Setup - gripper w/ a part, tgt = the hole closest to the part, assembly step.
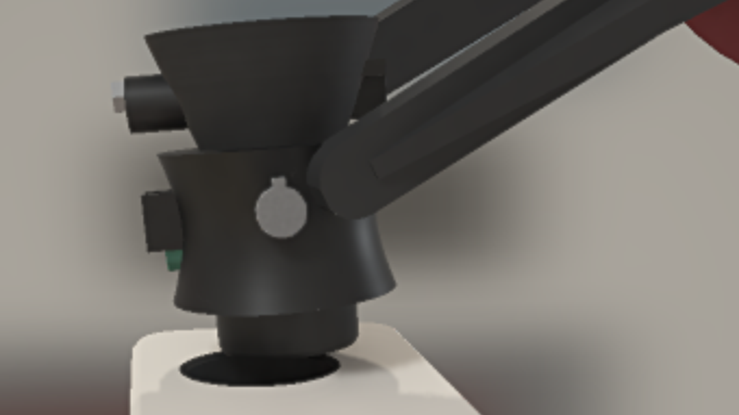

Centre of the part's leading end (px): (289, 344)
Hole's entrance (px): (260, 365)
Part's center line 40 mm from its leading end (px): (267, 89)
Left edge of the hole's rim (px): (185, 367)
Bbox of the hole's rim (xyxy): [185, 348, 334, 385]
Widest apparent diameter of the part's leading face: 133 px
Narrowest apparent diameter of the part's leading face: 27 px
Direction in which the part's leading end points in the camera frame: [0.08, 0.97, 0.25]
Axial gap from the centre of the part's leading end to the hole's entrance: 2.3 mm
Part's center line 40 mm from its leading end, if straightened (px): (283, 88)
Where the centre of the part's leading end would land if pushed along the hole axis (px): (289, 358)
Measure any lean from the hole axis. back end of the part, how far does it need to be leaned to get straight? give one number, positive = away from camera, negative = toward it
-2°
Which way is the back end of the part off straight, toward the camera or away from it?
Away from the camera, by 2°.
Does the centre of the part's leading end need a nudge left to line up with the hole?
Yes
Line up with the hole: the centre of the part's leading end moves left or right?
Left
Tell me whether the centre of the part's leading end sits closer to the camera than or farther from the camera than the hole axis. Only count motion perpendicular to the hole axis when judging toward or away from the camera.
Farther
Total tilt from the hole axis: 4°
